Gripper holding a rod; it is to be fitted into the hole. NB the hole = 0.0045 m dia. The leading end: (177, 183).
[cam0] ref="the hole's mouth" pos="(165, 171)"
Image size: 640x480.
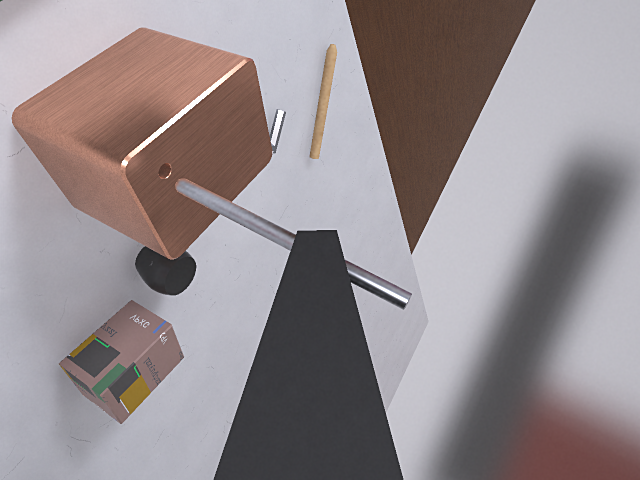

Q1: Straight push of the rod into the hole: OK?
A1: Not yet. Tilt the rod's back end 2° toward the top of the picture and 5° toward the viewer, pivoting on its leading end. Move the rod 2 mm toward the top of the picture and 1 mm away from the viewer. Then guide it straight in.
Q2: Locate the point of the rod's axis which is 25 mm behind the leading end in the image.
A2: (251, 221)
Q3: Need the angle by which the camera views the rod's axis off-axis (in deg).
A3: 55
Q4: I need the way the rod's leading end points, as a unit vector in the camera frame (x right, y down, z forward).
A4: [-0.85, -0.43, 0.29]
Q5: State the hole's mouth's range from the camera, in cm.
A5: 13.7 cm
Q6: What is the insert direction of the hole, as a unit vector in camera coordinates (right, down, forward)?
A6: [-0.85, -0.38, 0.37]
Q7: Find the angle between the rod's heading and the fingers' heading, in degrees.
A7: 59
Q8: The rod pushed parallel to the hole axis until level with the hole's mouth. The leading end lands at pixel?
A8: (160, 175)
